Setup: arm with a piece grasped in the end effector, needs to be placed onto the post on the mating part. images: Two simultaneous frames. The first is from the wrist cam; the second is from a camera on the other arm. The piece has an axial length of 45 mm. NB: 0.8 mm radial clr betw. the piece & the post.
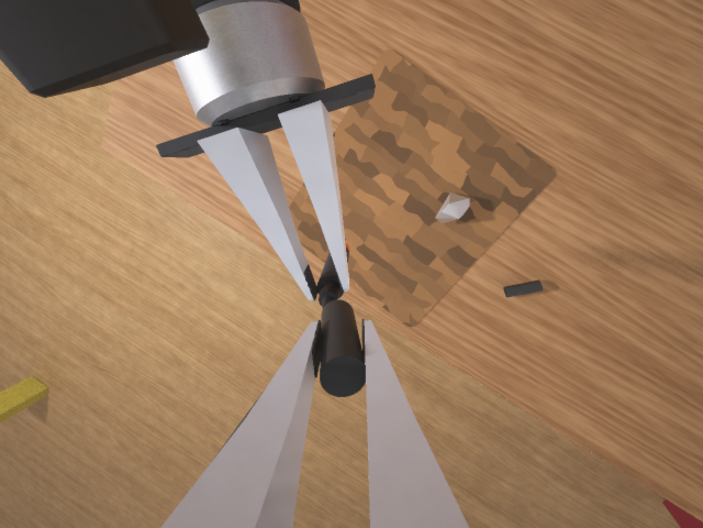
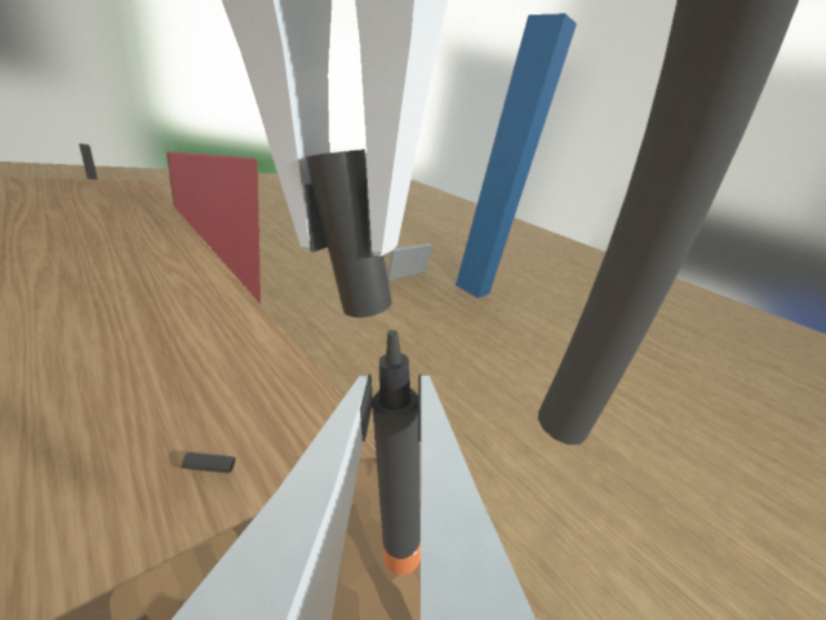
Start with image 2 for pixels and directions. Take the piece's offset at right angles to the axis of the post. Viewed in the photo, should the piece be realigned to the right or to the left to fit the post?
Right
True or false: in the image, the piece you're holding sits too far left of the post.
True
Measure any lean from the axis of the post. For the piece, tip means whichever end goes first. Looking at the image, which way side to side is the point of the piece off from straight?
Right
